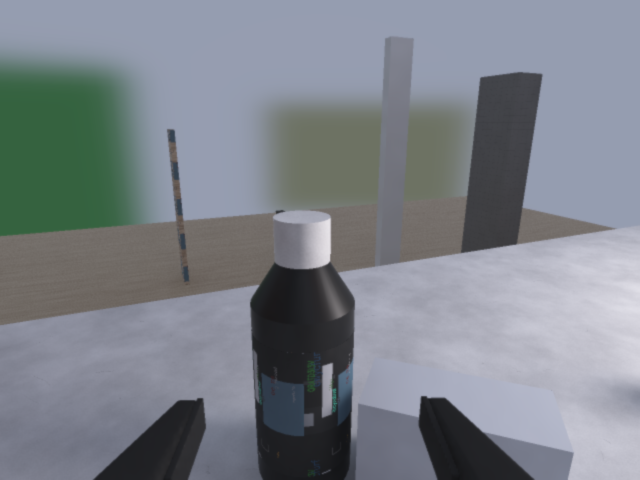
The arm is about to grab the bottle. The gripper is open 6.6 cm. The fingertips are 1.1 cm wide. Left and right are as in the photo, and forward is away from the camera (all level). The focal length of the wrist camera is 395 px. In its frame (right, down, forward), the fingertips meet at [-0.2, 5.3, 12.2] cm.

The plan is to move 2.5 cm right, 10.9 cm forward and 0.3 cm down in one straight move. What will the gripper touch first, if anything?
The bottle

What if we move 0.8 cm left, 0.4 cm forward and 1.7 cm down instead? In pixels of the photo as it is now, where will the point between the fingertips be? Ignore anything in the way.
[290, 445]

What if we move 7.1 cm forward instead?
[315, 307]
